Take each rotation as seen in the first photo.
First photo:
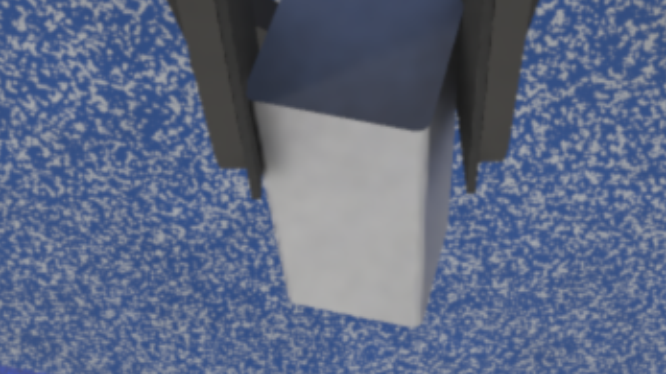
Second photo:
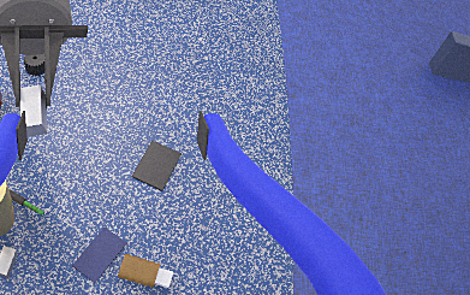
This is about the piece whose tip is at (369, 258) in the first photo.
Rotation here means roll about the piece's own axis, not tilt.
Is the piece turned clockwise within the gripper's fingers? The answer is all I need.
Yes
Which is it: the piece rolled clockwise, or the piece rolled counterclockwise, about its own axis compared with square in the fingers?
Clockwise
